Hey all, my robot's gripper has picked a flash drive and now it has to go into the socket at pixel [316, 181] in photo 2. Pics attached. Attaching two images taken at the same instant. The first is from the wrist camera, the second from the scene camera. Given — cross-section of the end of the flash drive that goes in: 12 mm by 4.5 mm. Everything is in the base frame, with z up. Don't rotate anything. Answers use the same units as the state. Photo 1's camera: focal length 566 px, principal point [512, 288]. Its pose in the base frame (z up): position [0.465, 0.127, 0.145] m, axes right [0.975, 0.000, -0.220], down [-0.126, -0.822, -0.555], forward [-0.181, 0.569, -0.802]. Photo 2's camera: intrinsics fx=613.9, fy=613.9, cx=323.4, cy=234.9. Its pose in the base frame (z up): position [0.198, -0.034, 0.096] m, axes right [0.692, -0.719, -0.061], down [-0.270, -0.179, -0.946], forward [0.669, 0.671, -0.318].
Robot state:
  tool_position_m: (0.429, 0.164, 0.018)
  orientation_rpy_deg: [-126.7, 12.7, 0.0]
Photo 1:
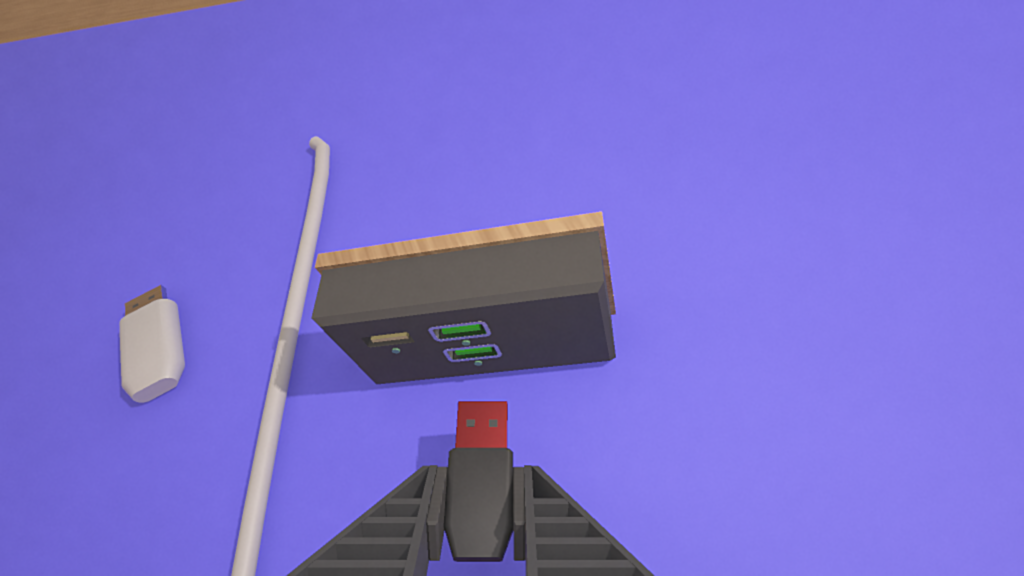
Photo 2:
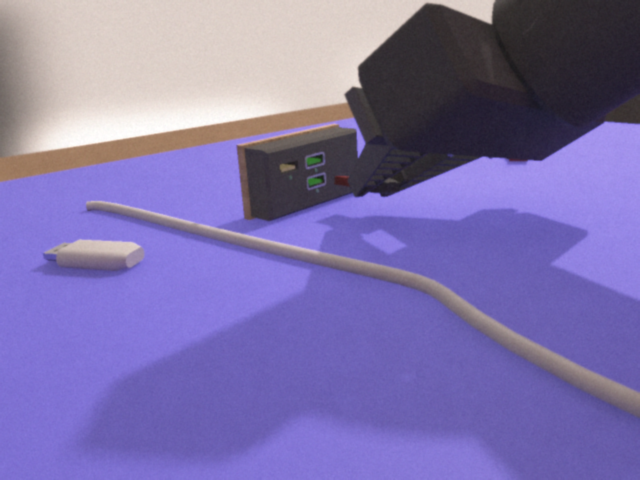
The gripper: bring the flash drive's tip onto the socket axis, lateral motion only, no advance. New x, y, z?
(0.425, 0.164, 0.016)
